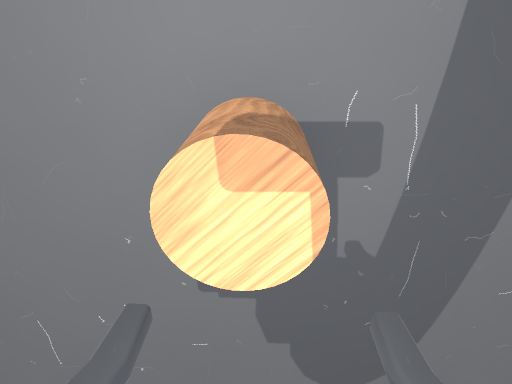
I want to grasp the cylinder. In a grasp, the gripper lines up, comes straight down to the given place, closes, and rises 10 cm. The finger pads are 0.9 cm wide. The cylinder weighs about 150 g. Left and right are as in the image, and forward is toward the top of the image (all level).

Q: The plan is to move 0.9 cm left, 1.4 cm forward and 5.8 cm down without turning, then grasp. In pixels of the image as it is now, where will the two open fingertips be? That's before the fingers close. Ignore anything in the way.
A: (168, 201) and (322, 204)

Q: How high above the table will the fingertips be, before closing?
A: 3.6 cm

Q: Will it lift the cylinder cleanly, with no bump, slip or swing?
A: Yes
